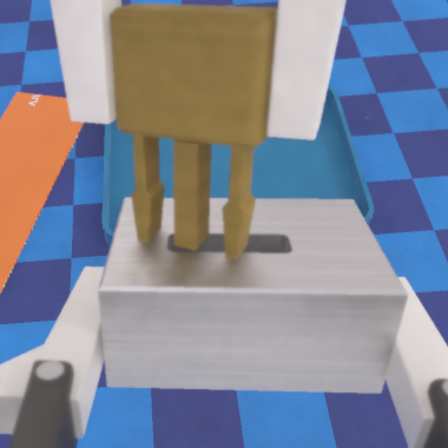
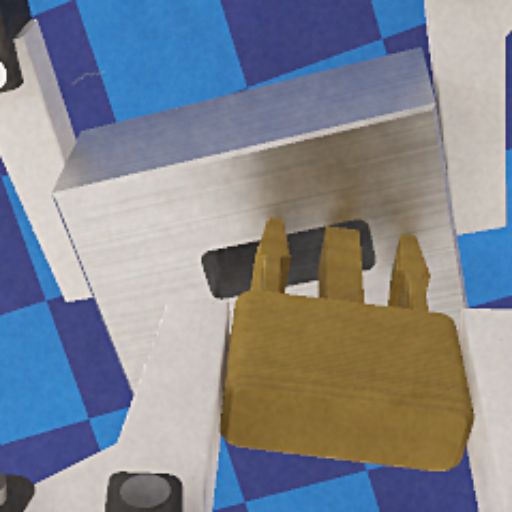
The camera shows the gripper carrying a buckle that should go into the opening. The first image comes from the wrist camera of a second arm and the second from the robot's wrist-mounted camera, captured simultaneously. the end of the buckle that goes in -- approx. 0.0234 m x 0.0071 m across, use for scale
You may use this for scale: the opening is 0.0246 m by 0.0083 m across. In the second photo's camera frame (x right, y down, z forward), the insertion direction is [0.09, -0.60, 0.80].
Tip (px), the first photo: (191, 242)
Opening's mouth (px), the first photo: (228, 242)
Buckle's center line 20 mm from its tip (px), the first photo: (192, 142)
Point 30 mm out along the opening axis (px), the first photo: (237, 84)
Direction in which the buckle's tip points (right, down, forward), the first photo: [0.02, 0.82, 0.57]
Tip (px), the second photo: (338, 248)
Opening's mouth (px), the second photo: (287, 260)
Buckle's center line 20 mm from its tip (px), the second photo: (341, 325)
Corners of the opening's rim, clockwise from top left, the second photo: (198, 253), (367, 217), (378, 268), (213, 301)
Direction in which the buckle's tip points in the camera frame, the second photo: [0.08, -0.60, 0.80]
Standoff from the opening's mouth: 0.2 mm
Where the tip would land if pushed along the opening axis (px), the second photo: (338, 248)
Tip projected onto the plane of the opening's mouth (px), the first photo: (191, 243)
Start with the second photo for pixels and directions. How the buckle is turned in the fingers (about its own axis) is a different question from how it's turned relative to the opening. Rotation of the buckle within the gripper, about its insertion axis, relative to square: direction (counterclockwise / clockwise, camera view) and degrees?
clockwise, 6°
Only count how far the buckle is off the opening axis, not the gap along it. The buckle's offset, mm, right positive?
7.1 mm
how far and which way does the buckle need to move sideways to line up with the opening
7.1 mm left
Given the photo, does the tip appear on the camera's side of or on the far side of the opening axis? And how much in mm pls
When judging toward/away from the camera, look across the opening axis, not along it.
2.0 mm to the camera's side
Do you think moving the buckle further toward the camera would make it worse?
Yes
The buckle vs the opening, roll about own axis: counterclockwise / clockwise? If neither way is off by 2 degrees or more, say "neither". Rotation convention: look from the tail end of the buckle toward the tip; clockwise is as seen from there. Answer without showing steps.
Clockwise
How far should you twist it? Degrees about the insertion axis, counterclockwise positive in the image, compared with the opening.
+21
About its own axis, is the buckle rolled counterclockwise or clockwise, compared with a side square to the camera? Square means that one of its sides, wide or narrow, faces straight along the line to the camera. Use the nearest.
Clockwise
